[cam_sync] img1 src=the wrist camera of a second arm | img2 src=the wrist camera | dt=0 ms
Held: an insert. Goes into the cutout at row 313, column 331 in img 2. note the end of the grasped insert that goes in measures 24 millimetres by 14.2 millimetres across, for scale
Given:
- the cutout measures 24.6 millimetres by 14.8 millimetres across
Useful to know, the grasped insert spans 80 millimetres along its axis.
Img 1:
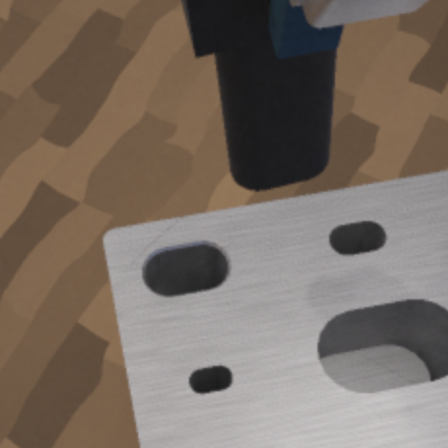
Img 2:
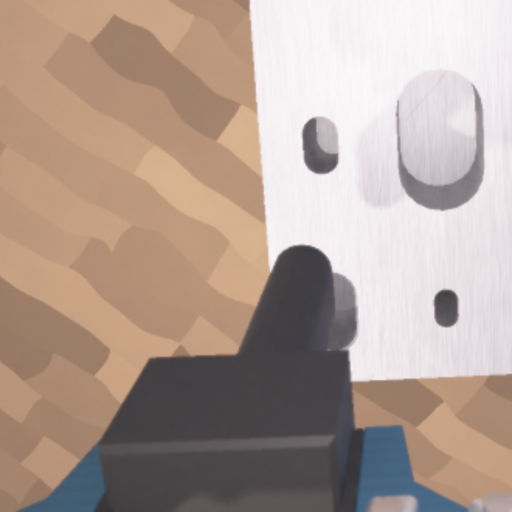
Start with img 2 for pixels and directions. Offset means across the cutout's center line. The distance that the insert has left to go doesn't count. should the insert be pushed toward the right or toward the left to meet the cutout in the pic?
toward the right
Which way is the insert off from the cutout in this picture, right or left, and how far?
Left, 9 mm
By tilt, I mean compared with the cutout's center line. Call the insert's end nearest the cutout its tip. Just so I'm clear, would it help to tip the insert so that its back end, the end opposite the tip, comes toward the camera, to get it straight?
Yes
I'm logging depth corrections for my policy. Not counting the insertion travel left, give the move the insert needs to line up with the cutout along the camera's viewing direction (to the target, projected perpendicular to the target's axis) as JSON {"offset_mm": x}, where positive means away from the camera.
{"offset_mm": 22}
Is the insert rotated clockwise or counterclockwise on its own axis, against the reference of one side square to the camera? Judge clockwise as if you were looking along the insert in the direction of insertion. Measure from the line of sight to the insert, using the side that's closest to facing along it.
counterclockwise
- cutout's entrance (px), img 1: [186, 268]
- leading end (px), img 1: [279, 160]
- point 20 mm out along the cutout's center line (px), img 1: [185, 231]
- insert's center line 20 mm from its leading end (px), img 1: [277, 103]
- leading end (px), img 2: [304, 289]
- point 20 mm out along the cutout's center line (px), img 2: [323, 340]
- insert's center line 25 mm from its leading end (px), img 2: [288, 344]
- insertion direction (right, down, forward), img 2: [-0.03, -0.18, 0.98]
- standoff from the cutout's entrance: 43 mm
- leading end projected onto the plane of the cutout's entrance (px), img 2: [324, 238]
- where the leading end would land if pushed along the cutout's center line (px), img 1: [265, 253]
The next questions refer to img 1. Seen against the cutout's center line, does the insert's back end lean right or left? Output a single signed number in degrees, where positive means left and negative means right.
7
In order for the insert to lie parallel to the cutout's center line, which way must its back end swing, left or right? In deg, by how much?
right, 7 degrees
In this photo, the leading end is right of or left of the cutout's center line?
right
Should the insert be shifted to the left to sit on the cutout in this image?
Yes
